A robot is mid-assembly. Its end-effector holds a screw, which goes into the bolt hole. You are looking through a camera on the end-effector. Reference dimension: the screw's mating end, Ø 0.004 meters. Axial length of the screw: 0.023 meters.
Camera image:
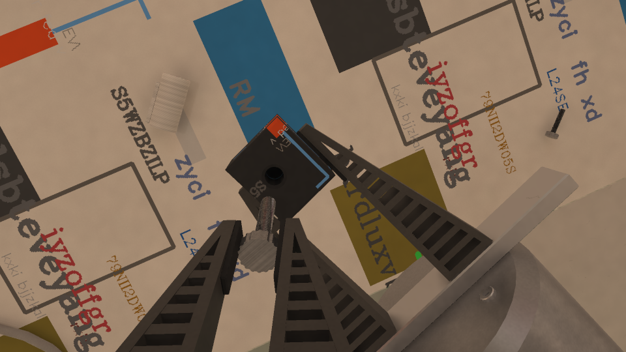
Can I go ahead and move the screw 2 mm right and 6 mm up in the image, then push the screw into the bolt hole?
Not yet. Swing the screw's rear end 5° right and 17° up in the image, pivoting on its tip. Then make that move, and push it straight in.
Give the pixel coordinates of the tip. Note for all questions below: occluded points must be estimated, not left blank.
[268, 202]
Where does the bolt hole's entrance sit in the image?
[274, 176]
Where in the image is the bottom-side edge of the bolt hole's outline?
[274, 185]
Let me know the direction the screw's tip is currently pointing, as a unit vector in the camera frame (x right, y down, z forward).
[0.01, -0.47, 0.88]
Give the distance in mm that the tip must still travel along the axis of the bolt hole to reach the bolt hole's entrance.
Unclear when looking along the axis: probably 0 to 11 mm. A look from the side would settle it.
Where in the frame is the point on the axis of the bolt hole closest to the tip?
[274, 179]
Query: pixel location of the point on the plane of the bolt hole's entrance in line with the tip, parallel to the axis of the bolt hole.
[268, 198]
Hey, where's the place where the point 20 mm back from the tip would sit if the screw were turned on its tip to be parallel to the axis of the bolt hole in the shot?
[266, 223]
